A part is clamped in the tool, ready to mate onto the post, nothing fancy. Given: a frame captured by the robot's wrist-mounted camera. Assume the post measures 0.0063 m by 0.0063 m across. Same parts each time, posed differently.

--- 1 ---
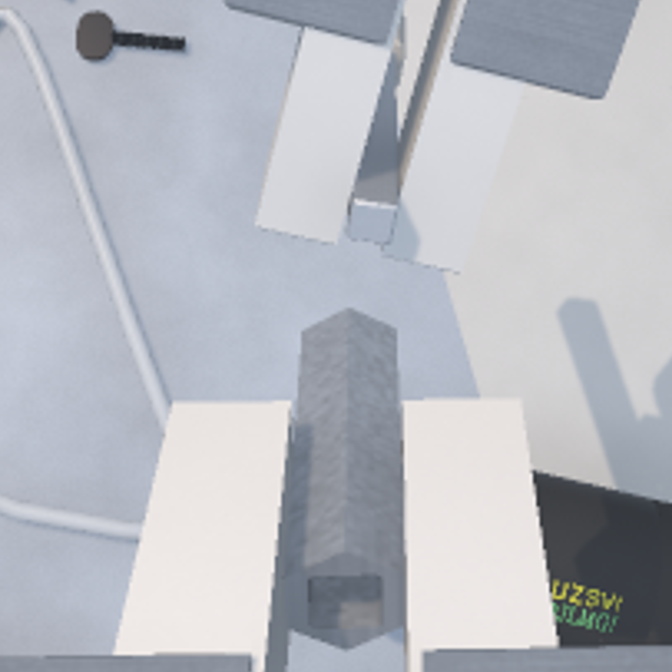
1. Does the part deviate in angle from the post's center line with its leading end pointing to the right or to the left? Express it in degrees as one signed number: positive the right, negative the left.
-1

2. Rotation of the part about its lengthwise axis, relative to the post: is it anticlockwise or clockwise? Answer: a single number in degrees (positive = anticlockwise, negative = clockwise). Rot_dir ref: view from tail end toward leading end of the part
10

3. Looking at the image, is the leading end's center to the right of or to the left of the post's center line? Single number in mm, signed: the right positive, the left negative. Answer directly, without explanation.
-2.3
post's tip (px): [372, 223]

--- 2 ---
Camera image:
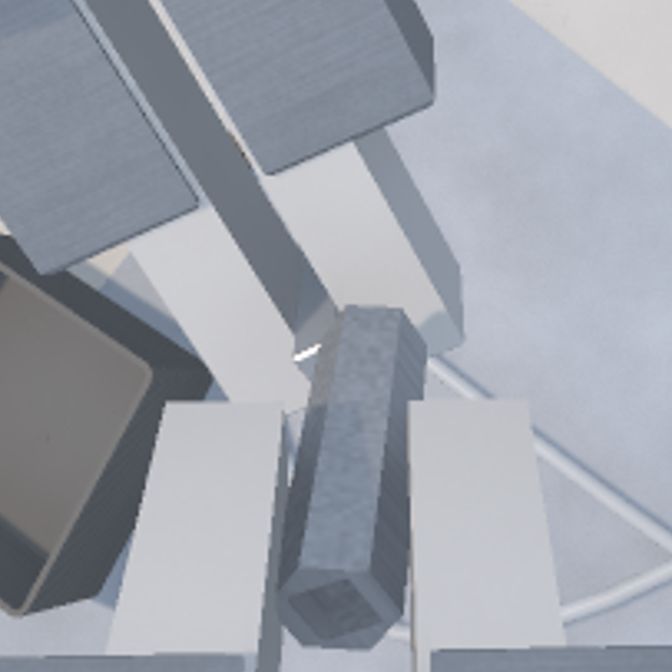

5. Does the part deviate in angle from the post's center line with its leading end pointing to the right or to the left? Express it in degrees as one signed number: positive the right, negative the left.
5

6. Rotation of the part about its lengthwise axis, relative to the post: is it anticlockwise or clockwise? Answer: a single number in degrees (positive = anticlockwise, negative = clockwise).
-2

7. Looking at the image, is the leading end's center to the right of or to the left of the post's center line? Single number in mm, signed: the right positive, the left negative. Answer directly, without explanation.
5.4
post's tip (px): [327, 367]

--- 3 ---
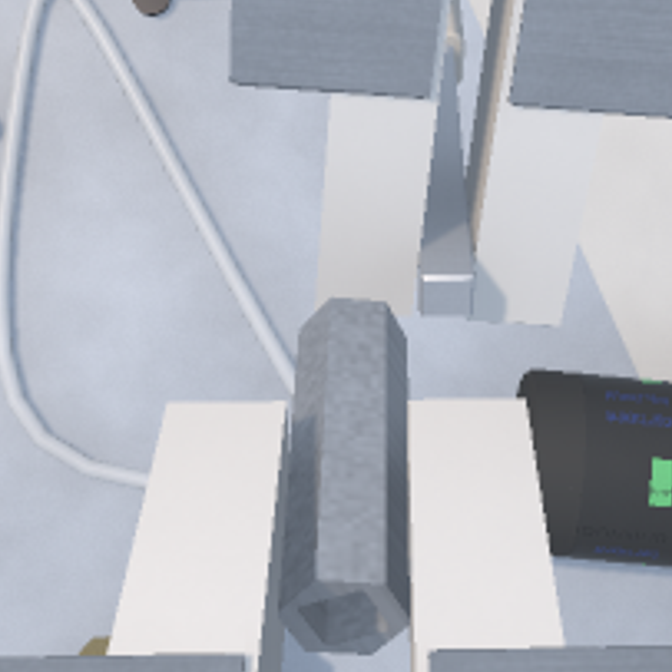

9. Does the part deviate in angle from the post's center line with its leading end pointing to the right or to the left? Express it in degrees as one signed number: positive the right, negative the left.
0

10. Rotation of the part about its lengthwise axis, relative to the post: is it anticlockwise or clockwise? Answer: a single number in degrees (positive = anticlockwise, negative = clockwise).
23

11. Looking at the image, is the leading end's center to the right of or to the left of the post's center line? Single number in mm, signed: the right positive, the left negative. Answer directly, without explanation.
-11.1
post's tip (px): [447, 298]

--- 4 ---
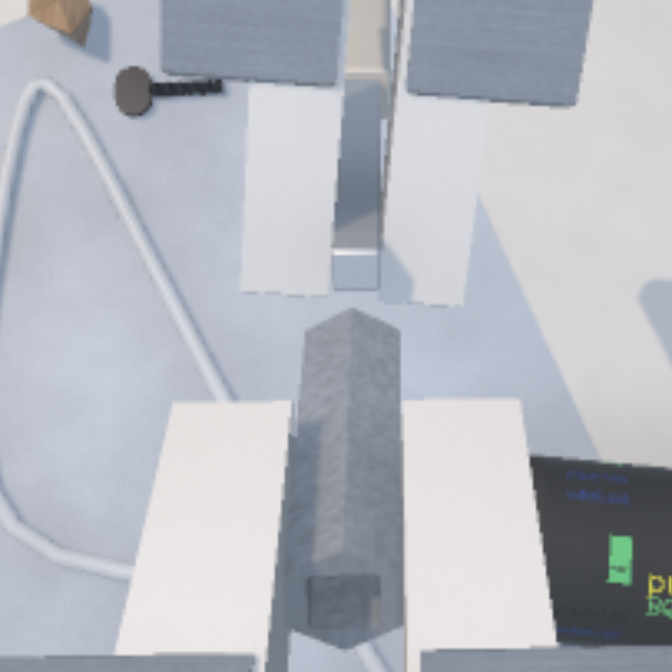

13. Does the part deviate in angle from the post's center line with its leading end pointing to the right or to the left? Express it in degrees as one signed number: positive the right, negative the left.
0

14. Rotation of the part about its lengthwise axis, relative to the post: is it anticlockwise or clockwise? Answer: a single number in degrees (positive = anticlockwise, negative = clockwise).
0

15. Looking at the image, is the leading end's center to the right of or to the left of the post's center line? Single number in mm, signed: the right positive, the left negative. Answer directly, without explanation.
0.0
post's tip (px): [355, 272]
